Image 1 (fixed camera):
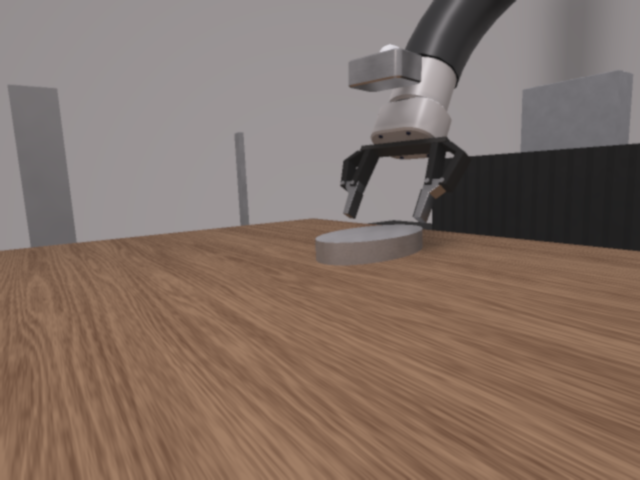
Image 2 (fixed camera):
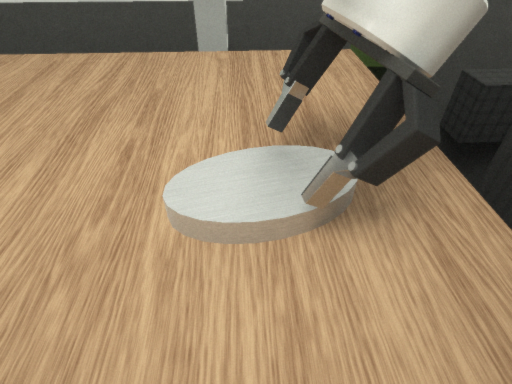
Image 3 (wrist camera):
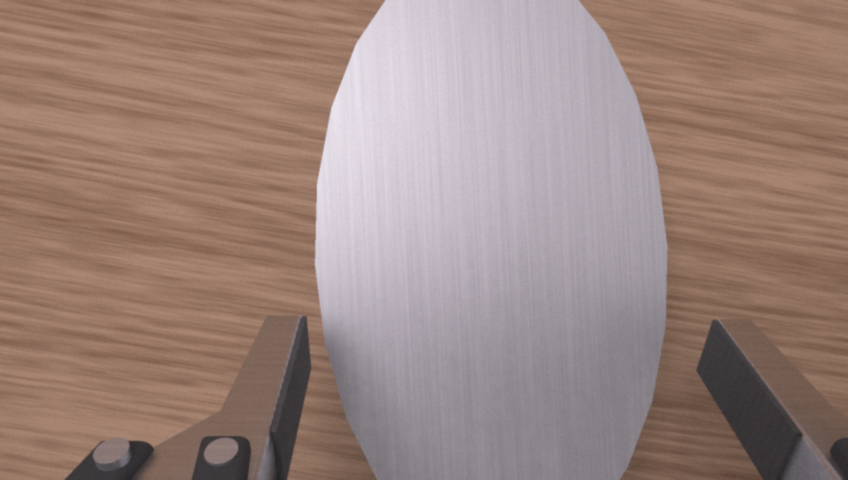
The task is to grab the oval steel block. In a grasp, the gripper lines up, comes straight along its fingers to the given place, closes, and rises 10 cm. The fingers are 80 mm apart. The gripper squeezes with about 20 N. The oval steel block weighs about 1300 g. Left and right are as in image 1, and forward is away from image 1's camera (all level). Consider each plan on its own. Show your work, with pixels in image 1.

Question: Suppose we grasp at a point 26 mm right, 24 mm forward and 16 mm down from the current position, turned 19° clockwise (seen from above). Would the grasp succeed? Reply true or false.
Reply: Open fingertips: (382, 226) and (427, 233)
Their height above the table: 16 mm
Way in: clear.
The fingers overlap it by 7 mm from their tips.
They meet a corner or a slope.
That's too steep for friction to hold.
Answer: false

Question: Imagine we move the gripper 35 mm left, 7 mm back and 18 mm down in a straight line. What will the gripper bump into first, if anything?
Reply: Path of the gripper's tip: (381, 217) to (348, 237)
Height above the table: 32 mm to 14 mm
After 22 mm, a finger hits the oval steel block at (401, 234).
Answer: The oval steel block
